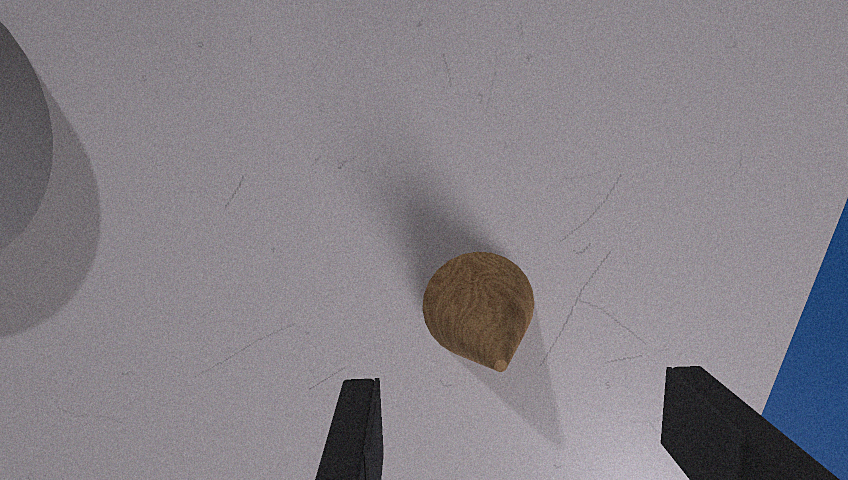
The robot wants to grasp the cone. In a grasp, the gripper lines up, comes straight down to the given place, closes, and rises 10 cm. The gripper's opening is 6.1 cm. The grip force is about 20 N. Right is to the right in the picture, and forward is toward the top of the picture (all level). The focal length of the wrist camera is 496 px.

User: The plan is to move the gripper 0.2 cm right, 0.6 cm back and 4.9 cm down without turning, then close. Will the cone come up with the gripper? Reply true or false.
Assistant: true

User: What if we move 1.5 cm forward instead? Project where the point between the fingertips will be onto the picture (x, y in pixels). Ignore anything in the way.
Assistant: (528, 344)

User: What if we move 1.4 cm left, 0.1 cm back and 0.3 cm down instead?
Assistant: (458, 406)

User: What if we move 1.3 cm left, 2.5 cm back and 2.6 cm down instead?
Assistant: (453, 442)

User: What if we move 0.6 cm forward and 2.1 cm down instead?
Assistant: (506, 342)
